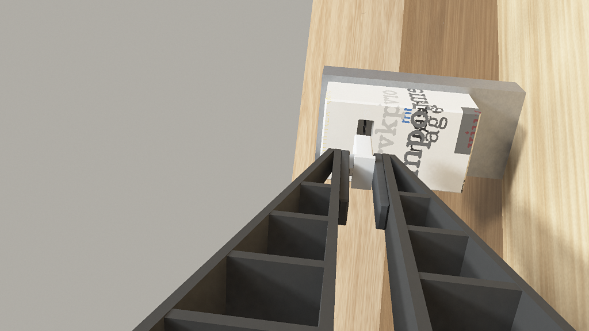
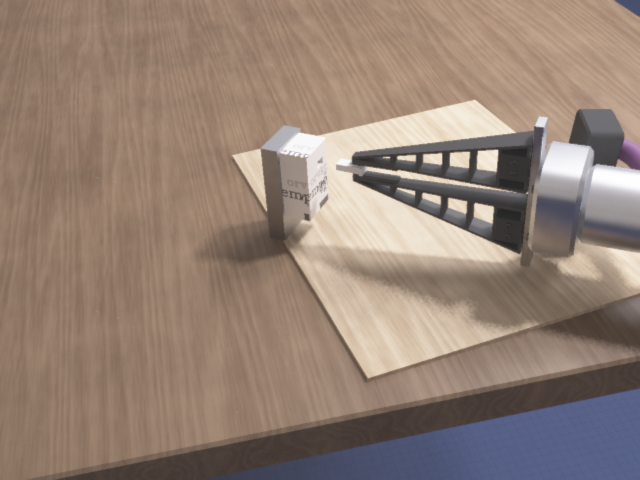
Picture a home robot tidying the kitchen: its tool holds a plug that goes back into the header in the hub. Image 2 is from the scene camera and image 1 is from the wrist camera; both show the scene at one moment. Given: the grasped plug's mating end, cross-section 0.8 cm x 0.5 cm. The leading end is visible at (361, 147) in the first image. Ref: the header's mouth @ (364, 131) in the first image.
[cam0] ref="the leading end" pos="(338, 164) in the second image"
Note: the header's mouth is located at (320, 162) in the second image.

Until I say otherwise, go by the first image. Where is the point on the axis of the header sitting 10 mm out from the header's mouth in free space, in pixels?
(365, 143)
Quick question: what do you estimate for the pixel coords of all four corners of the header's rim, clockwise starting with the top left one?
(358, 119), (374, 120), (371, 143), (355, 142)
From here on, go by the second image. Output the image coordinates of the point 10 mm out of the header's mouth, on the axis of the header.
(333, 165)
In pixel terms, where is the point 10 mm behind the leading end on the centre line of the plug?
(352, 166)
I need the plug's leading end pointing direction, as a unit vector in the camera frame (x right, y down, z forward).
[-0.91, -0.20, 0.36]
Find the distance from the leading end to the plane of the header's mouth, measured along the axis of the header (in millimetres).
13.3
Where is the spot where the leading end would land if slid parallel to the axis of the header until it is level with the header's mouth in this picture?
(320, 160)
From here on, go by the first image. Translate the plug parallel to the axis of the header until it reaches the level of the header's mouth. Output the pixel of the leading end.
(361, 130)
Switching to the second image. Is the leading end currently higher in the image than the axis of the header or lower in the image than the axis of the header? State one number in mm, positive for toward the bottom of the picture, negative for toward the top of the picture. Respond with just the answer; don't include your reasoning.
-1.2
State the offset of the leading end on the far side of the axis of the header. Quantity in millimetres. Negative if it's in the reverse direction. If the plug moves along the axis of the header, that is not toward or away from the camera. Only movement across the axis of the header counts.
-0.5
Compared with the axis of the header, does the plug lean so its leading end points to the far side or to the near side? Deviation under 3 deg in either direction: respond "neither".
neither
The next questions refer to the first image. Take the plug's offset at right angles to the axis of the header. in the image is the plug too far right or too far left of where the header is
too far left
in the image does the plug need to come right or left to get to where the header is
right
